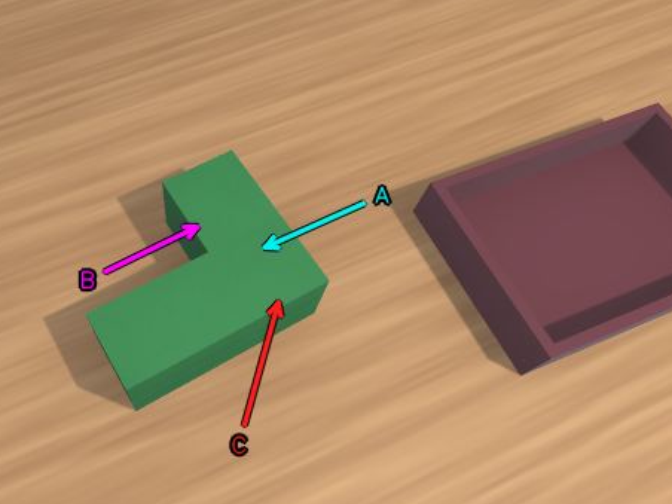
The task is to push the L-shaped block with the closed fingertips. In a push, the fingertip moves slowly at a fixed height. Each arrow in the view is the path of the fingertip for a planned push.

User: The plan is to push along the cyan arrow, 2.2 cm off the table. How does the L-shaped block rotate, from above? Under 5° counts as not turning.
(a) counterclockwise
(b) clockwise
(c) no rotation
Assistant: c
